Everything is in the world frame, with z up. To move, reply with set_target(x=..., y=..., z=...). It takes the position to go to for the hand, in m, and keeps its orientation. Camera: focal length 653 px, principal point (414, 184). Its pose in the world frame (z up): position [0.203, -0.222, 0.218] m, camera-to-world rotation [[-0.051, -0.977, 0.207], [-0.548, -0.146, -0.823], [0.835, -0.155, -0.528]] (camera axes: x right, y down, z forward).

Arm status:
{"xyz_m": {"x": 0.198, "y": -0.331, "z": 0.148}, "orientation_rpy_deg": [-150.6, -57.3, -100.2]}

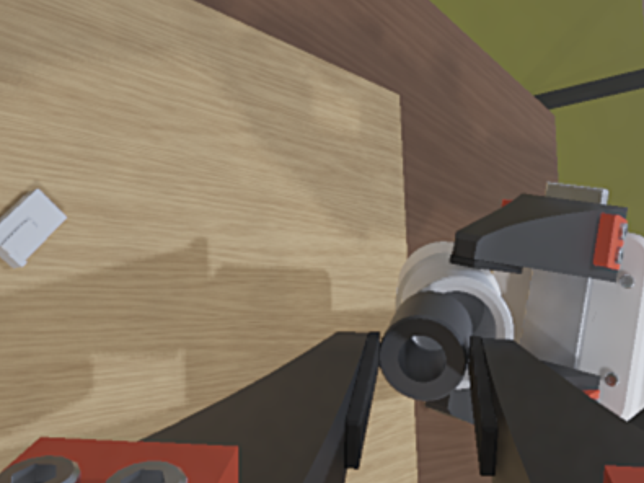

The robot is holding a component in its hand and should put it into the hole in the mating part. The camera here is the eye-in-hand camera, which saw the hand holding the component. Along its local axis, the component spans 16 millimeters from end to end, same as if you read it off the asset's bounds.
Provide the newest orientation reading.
[-150.6, -57.3, -100.2]
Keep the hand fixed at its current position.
set_target(x=0.198, y=-0.331, z=0.148)
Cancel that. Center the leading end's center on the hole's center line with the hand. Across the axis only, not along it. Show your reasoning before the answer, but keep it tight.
Now at {"x": 0.198, "y": -0.331, "z": 0.148}
Move by {"x": -0.004, "y": -0.004, "z": 0.004}
x: 0.198 - 0.004 = 0.194
y: -0.331 - 0.004 = -0.335
z: 0.148 + 0.004 = 0.152
Answer: set_target(x=0.194, y=-0.335, z=0.152)
